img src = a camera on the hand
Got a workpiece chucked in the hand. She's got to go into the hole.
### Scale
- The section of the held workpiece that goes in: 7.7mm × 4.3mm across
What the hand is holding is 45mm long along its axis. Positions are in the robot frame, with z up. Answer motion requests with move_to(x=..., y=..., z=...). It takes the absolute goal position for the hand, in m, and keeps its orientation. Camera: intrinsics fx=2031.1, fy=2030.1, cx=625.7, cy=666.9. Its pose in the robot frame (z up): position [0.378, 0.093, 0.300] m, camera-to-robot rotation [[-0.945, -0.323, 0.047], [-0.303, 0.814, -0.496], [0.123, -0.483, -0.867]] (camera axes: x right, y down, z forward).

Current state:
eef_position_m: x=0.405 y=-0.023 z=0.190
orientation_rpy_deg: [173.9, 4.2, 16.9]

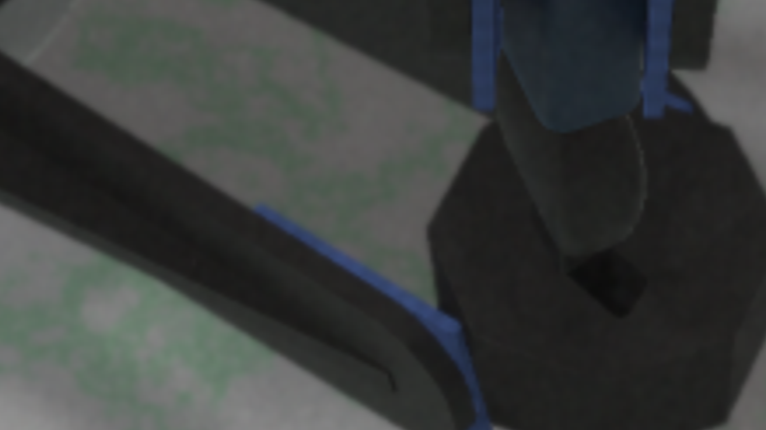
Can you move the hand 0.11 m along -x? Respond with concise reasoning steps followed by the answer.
Now at x=0.405 y=-0.023 z=0.190
Move by x=-0.110 y=0.000 z=0.000
x: 0.405 - 0.110 = 0.295
y: -0.023 + 0.000 = -0.023
z: 0.190 + 0.000 = 0.190
Final answer: move_to(x=0.295, y=-0.023, z=0.190)
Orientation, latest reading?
[173.9, 4.2, 16.9]
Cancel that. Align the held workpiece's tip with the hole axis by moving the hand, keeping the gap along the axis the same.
move_to(x=0.402, y=-0.027, z=0.191)
